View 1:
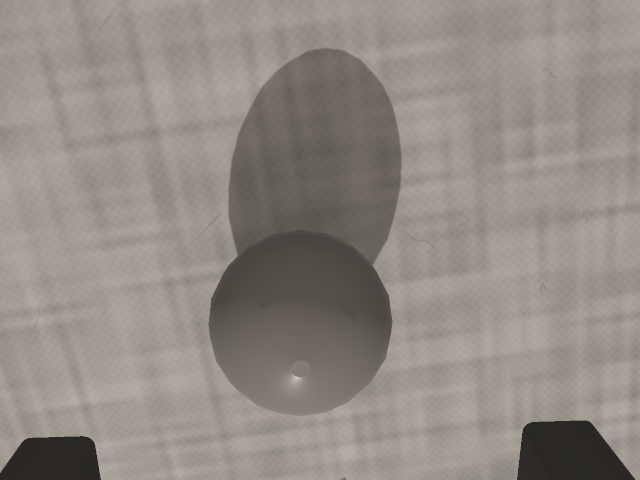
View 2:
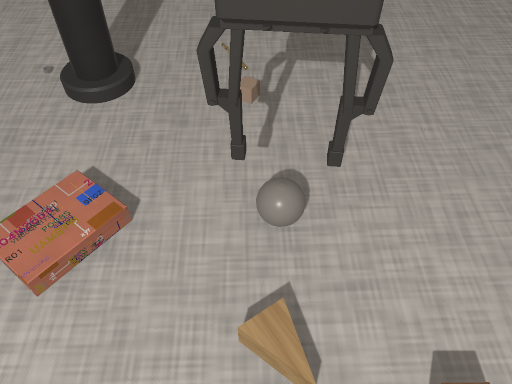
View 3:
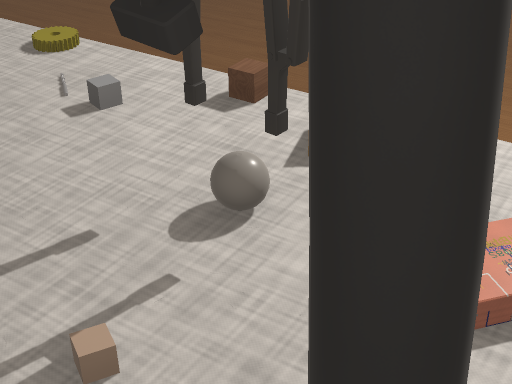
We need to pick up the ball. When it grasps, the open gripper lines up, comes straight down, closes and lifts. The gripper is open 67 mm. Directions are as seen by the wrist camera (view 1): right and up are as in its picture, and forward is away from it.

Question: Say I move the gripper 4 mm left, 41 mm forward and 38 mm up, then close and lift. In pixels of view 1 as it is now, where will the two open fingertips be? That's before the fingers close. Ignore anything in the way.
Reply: (149, 232) and (438, 225)

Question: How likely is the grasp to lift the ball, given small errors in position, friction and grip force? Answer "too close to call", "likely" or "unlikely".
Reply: unlikely

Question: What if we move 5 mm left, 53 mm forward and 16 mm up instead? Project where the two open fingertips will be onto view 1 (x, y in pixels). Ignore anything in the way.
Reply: (160, 321) and (426, 314)

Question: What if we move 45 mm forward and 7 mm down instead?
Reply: (172, 423) and (453, 414)

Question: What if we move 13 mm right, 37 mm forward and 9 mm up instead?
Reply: (221, 363) and (518, 354)

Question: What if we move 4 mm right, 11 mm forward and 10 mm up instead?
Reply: (144, 387) and (517, 376)
